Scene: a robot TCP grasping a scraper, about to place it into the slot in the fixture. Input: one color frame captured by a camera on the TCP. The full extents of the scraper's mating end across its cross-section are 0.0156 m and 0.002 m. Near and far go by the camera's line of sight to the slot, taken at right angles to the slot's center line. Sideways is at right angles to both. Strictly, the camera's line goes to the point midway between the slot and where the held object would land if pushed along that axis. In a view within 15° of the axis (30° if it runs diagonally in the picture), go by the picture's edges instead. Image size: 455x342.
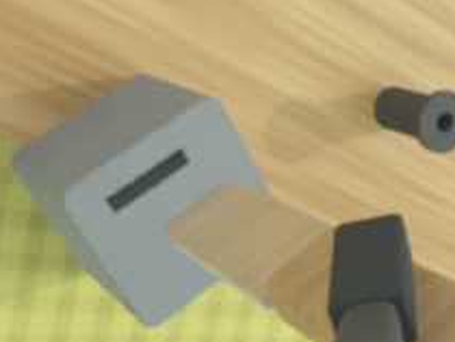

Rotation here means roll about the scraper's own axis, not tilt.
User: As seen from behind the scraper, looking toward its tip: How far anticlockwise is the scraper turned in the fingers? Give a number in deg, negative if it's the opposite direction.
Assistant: 11
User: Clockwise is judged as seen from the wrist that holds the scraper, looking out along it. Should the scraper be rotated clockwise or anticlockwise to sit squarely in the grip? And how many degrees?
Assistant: clockwise, 11°
